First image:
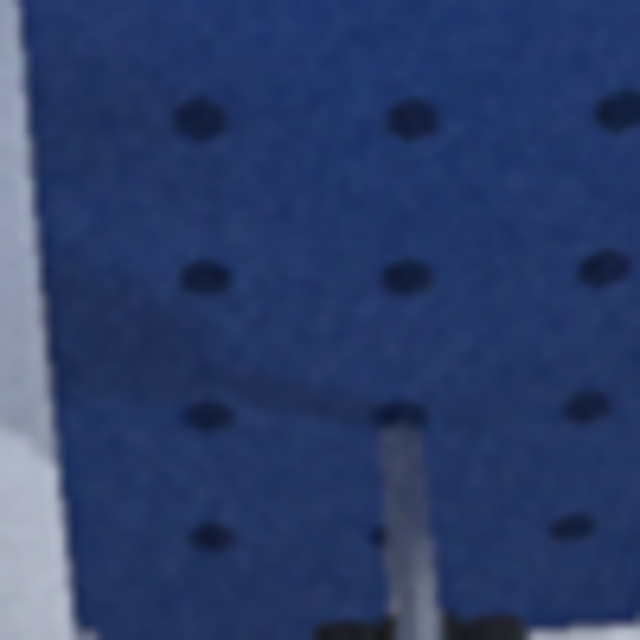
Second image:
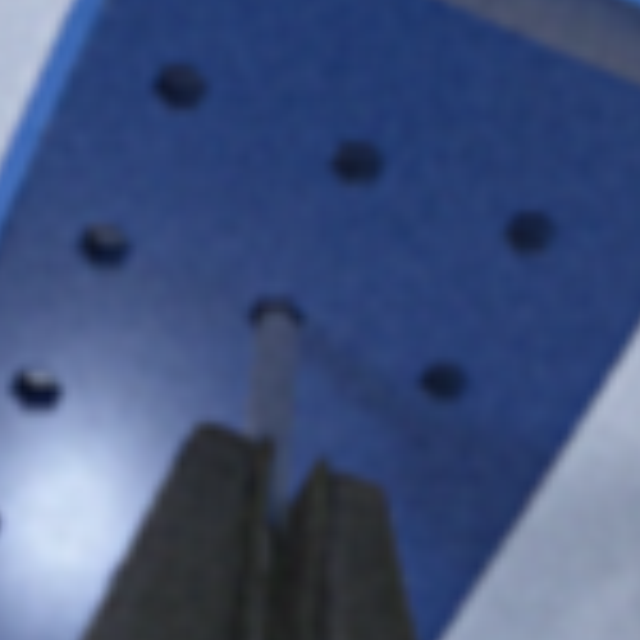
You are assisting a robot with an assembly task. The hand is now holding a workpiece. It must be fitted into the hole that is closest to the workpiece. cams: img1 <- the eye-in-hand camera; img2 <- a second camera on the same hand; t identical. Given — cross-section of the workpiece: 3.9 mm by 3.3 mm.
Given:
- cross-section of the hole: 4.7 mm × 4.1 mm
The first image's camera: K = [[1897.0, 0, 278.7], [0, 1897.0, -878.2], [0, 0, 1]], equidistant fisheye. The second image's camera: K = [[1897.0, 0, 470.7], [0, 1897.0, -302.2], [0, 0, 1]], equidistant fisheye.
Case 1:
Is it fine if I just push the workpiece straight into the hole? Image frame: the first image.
Yes. It's lined up and straight, so push it straight in.
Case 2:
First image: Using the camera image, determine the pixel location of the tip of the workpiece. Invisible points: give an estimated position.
(400, 437)
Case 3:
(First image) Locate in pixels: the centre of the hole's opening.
(399, 418)
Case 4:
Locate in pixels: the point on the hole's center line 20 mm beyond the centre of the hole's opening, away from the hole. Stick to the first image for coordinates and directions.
(412, 587)
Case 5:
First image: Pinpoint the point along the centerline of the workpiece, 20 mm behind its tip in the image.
(413, 606)
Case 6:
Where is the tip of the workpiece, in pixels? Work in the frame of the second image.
(276, 328)
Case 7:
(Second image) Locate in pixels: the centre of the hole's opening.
(276, 318)
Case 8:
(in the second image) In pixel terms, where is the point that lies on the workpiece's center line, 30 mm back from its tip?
(259, 544)
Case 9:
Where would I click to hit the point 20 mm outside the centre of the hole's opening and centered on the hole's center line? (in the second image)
(266, 449)
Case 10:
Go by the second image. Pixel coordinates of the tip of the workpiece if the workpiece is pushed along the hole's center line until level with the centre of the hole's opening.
(277, 316)
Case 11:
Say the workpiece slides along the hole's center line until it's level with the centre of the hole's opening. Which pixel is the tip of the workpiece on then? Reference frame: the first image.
(399, 420)
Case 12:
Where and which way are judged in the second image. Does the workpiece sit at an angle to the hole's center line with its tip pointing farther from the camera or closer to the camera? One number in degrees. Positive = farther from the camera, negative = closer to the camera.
-1
